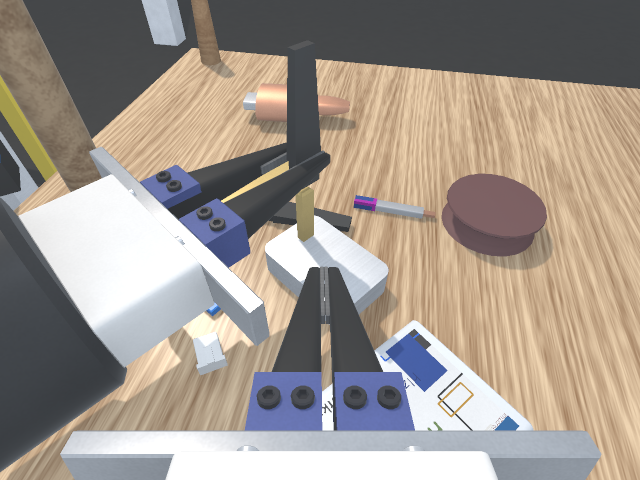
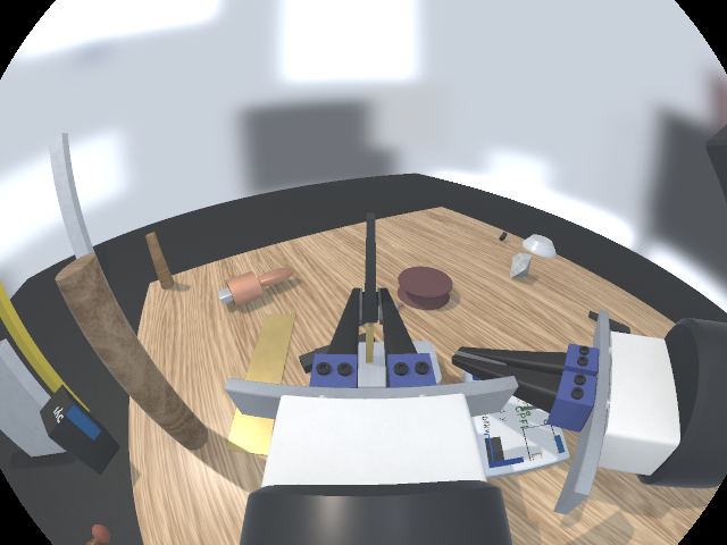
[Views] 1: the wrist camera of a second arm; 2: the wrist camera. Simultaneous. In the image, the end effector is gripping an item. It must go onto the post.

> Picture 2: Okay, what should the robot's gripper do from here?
It's lined up and straight, so push it straight on.
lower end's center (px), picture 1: (304, 180)
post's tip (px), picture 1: (304, 189)
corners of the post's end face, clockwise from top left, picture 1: (298, 191), (306, 186), (310, 188), (302, 193)
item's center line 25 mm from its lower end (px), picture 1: (303, 134)
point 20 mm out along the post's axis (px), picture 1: (303, 155)
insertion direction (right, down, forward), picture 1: [0.00, 0.67, 0.74]
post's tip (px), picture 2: (369, 323)
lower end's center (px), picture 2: (370, 316)
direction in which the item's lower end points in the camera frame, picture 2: [0.00, 0.86, 0.51]
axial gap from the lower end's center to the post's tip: 6 mm
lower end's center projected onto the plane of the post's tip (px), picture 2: (369, 323)
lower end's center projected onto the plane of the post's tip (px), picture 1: (304, 189)
